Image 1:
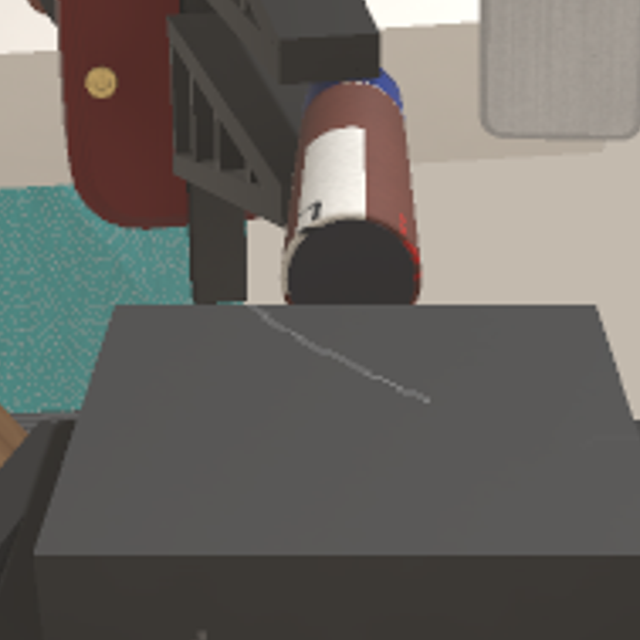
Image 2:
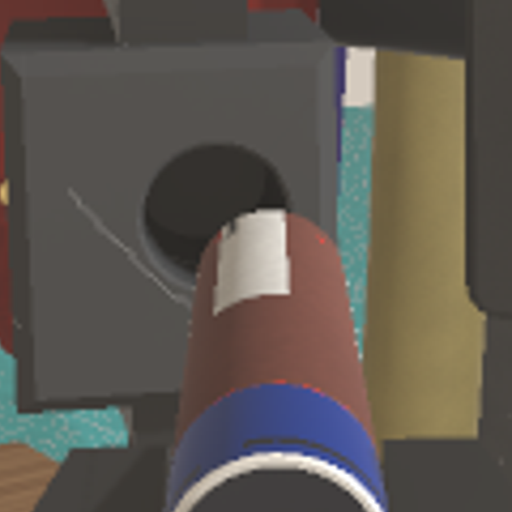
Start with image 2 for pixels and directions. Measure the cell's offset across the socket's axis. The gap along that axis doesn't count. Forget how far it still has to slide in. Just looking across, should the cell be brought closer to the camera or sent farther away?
closer

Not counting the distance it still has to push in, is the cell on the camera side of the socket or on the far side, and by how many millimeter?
On the far side, 2.2 mm.

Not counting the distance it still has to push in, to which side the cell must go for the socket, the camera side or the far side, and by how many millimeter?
To the camera side, 2.2 mm.

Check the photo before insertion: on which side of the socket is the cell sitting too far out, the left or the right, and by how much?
The right, 2.3 mm

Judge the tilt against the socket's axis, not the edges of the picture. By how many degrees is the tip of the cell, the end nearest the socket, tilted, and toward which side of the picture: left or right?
6° to the right
